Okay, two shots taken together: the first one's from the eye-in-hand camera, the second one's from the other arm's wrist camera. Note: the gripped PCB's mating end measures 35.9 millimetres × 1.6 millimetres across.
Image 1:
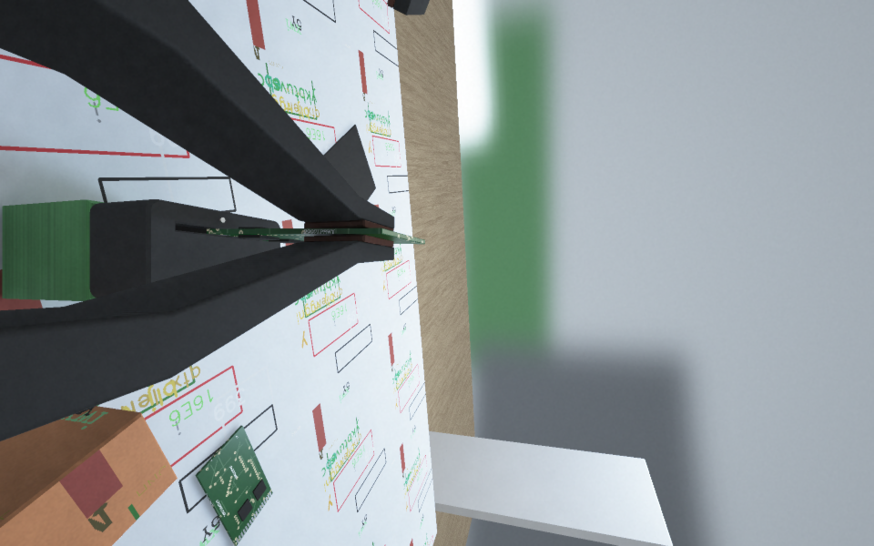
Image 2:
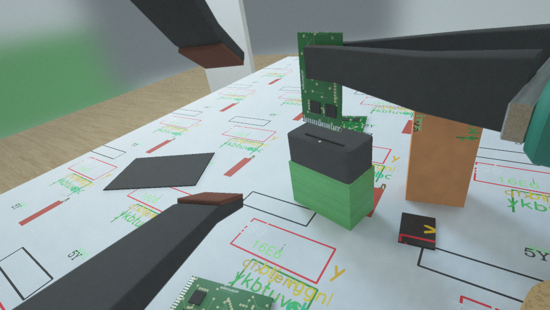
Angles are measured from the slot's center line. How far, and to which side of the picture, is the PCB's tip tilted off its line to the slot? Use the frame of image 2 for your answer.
2° to the left

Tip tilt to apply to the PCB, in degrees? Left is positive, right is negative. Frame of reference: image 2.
-2°

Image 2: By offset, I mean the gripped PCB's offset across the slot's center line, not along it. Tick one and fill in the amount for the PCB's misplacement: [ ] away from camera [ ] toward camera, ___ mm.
Away from camera, 3.2 mm

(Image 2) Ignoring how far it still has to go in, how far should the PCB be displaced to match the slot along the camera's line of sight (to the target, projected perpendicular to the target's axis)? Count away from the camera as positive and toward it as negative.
-3.2 mm

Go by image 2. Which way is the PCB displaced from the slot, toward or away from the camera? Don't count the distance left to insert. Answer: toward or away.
away

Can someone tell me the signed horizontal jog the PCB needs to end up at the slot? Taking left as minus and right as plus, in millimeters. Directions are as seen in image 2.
+1.1 mm

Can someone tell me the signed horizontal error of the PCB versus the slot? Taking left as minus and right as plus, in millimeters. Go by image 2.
-1.1 mm
